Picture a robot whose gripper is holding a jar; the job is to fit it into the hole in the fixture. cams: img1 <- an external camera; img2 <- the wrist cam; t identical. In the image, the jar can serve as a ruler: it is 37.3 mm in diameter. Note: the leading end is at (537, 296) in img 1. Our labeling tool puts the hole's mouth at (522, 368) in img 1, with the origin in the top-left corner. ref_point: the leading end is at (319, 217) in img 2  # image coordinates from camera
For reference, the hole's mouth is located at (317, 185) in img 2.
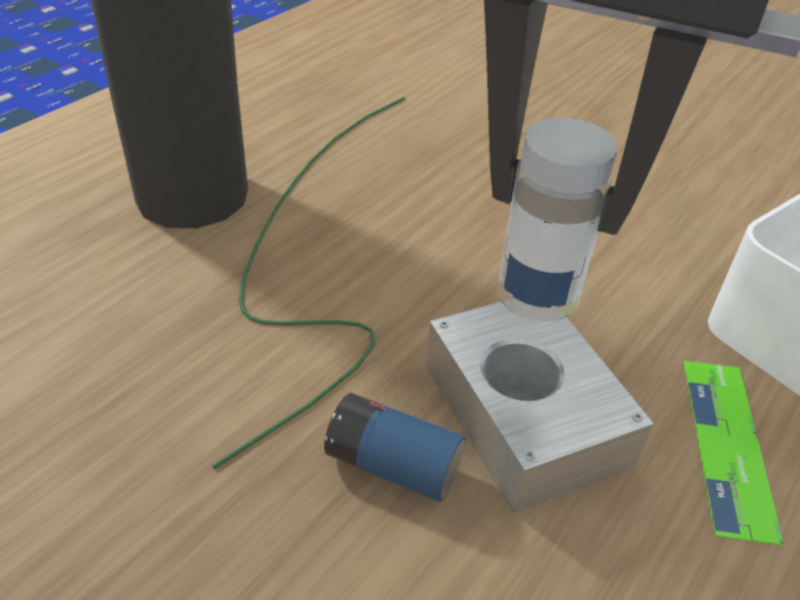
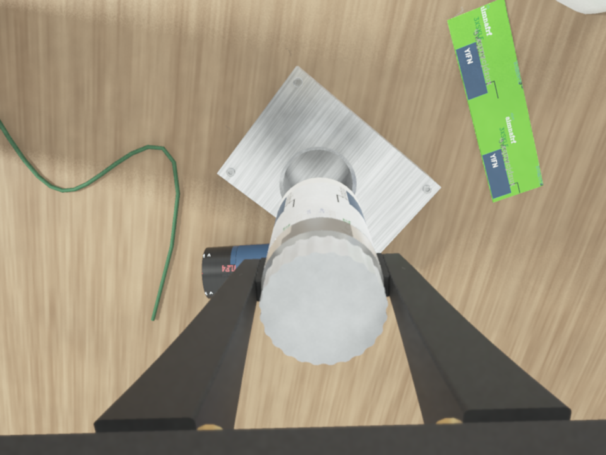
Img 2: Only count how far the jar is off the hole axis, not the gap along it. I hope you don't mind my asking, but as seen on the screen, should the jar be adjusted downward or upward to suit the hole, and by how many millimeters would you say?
Upward, 1.6 mm
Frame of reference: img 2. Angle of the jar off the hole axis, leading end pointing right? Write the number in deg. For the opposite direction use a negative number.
0
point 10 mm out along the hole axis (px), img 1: (525, 355)
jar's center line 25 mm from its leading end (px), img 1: (546, 253)
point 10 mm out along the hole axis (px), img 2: (318, 190)
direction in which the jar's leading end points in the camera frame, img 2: [0.02, -0.34, 0.94]
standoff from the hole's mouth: 51.1 mm
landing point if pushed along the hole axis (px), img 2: (318, 188)
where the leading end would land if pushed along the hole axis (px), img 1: (521, 370)
